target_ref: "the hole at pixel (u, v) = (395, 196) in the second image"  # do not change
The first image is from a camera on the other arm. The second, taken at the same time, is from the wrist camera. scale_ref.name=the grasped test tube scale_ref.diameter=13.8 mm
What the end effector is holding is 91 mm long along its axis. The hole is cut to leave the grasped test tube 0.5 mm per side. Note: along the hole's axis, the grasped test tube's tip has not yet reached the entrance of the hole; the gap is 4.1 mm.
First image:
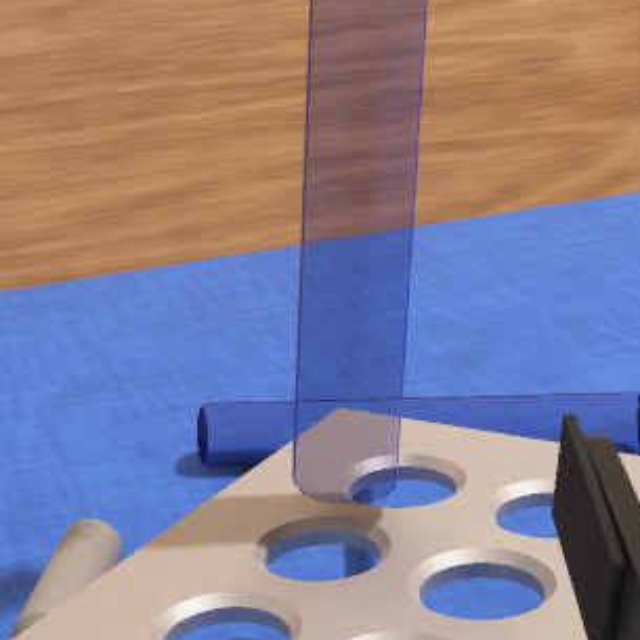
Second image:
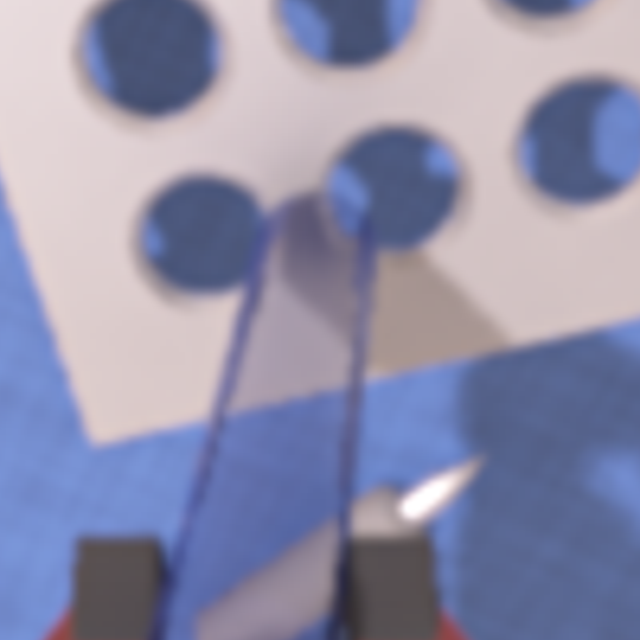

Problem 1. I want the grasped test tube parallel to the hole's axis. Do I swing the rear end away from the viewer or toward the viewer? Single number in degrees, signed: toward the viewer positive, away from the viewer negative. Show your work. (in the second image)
Tip at [317, 247]
50 mm back along its center line: [282, 434]
If it were straight, that would be at [335, 461]
The difference has a component of 32.1 px toward the viewer
At about 9.86 px/mm, that's 32.1 / 9.86 = 3.3 mm
Its rear end leans asin(3.3 / 50) = 4° that way, so its tip points away from the viewer
Answer: -4
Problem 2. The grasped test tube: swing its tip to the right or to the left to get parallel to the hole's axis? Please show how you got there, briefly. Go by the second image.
Tip at [317, 247]
50 mm back along its center line: [282, 434]
If it were straight, that would be at [335, 461]
The difference has a component of 47.8 px to the left
At about 11.15 px/mm, that's 47.8 / 11.15 = 4.3 mm
Its rear end leans asin(4.3 / 50) = 5° that way, so its tip points to the right
Answer: left
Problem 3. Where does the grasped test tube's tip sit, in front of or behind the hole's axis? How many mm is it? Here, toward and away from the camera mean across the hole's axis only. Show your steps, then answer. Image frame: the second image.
The second image: tip at [317, 247], hole at [395, 196]
The first image: tip at [344, 485], hole at [322, 547]
Let g be the gap along the axis, d the offset away from the second image's camera, and s the offset to the right in the second image
s ≈ -9.4 mm
In the second image it looks 3.8 mm out along the axis: 0.36 g + 0.93 d + 0.05 s = 3.8
In the first image it looks 7.9 mm out along the axis: 0.89 g + 0.28 d - 0.36 s = 7.9
Solving: g = 4.1 mm, d = 3.0 mm
Answer: 3.0 mm behind
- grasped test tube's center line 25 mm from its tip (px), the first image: [353, 302]
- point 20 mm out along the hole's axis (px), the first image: [311, 401]
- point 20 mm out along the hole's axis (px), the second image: [408, 266]
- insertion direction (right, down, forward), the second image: [-0.01, -0.53, 0.85]
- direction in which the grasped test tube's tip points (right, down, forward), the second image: [0.09, -0.48, 0.87]
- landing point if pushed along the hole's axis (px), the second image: [316, 233]
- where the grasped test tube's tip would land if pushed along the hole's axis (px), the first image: [345, 513]
